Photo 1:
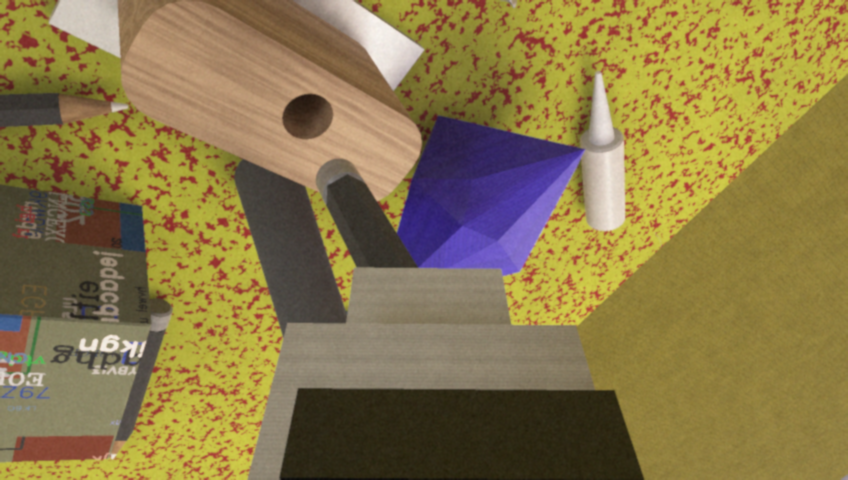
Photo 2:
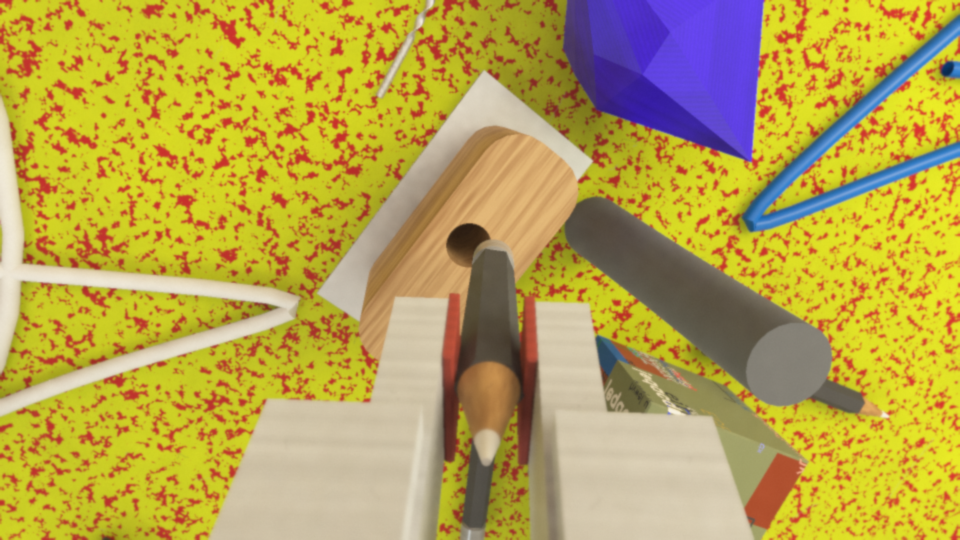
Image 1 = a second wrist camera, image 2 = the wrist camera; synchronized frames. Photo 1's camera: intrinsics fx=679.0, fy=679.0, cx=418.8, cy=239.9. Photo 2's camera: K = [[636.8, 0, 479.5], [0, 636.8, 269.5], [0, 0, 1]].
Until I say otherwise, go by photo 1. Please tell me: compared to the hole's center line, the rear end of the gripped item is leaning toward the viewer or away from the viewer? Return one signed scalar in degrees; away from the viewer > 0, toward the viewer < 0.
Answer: -8

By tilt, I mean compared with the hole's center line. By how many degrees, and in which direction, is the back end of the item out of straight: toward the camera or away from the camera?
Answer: 8°, toward the camera

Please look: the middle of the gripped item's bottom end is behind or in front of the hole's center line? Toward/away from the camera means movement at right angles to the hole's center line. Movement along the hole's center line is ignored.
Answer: Behind

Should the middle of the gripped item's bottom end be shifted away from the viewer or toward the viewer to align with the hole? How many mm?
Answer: Toward, 5 mm
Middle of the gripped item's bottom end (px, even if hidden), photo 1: [336, 176]
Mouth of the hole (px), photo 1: [308, 117]
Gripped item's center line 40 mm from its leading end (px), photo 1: [384, 262]
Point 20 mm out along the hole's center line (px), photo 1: [325, 157]
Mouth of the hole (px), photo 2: [468, 245]
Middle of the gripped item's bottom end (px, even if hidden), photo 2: [493, 258]
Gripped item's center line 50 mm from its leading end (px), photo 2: [491, 322]
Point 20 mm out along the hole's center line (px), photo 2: [476, 262]
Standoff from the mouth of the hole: 23 mm
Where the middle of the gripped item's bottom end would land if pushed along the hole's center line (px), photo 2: [483, 239]
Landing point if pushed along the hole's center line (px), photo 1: [315, 130]

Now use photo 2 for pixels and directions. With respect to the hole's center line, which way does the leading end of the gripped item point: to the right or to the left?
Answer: Right

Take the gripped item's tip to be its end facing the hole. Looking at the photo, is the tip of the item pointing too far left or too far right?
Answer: It's pointing too far right.
